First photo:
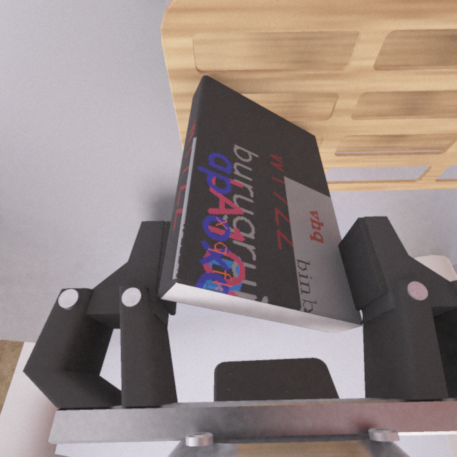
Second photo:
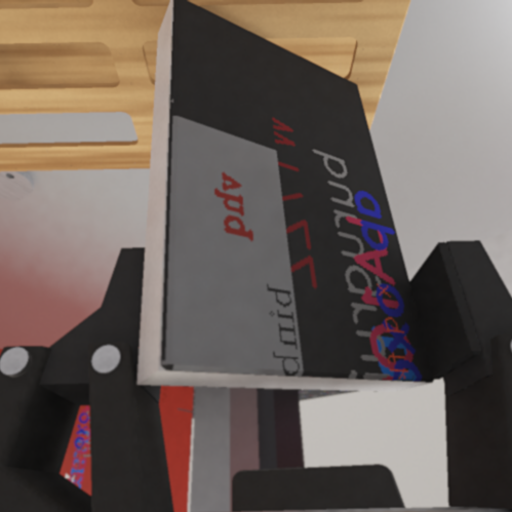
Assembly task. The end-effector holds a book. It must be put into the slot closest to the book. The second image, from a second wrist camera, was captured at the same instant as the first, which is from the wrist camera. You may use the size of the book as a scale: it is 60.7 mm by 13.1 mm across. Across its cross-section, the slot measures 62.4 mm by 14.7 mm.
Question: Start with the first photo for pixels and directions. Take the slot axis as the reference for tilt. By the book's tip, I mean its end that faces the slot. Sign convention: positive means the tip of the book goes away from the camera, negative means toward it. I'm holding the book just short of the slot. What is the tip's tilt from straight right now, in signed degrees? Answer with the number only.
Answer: 4.8
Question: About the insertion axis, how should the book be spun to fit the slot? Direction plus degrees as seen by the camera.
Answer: CCW 29.4°
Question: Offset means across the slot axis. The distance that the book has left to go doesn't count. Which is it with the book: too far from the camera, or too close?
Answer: Too far from the camera, 1.5 mm.
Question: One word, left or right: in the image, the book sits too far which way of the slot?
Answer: left
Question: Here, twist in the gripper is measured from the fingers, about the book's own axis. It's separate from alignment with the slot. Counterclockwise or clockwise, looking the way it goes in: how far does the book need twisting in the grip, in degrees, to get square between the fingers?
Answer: counterclockwise, 29.5 degrees
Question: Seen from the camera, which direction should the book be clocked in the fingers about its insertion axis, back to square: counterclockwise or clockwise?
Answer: counterclockwise
